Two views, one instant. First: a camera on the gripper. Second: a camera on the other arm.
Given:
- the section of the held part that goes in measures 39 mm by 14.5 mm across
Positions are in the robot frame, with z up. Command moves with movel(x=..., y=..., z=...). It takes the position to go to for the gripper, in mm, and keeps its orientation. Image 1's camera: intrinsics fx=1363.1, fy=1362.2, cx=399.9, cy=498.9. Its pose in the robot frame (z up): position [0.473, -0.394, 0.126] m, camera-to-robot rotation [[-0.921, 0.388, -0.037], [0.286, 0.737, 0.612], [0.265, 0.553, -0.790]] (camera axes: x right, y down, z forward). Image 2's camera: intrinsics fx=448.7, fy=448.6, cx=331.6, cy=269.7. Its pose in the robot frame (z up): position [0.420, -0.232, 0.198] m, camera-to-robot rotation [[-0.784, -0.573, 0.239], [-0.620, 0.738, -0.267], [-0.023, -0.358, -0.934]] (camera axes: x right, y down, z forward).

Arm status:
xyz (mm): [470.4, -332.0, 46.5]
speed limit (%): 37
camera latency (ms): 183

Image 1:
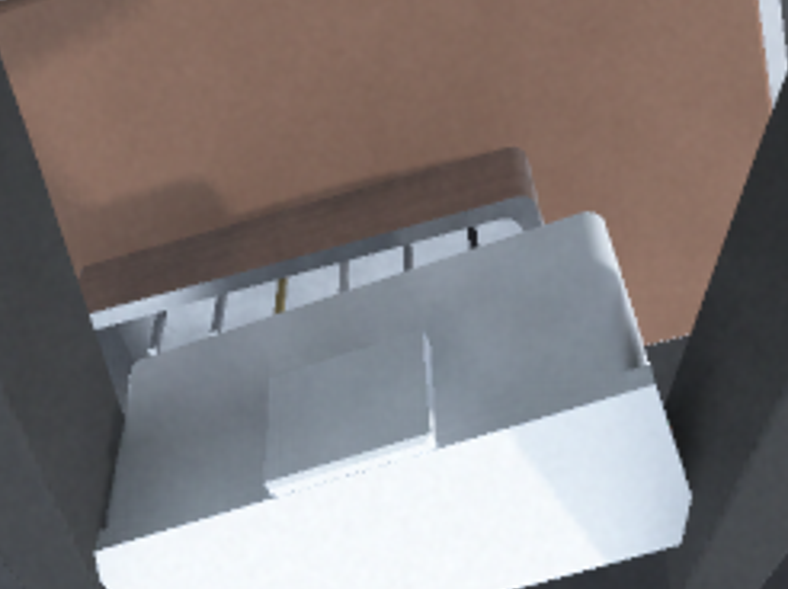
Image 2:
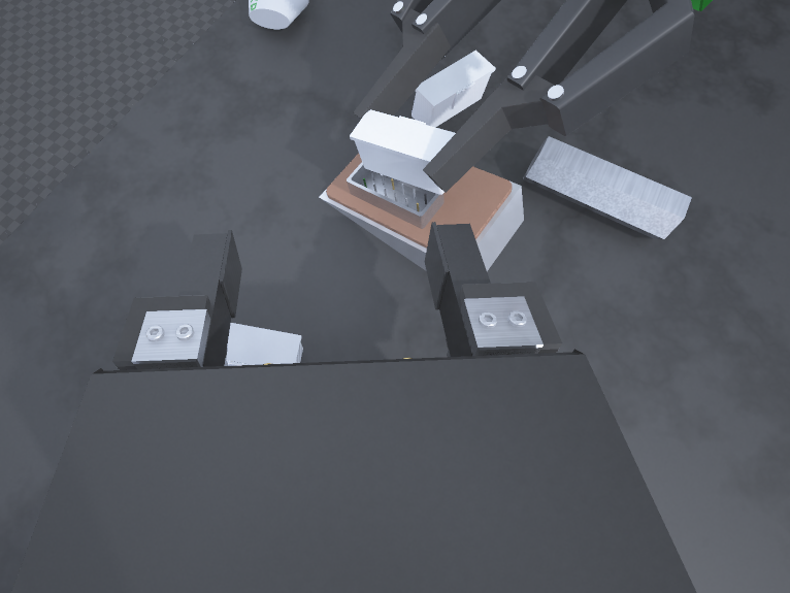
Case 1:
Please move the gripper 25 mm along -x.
movel(x=445.4, y=-332.0, z=46.5)
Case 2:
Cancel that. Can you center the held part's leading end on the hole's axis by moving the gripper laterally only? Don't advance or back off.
movel(x=477.3, y=-328.1, z=44.6)
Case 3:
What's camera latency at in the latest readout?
183 ms
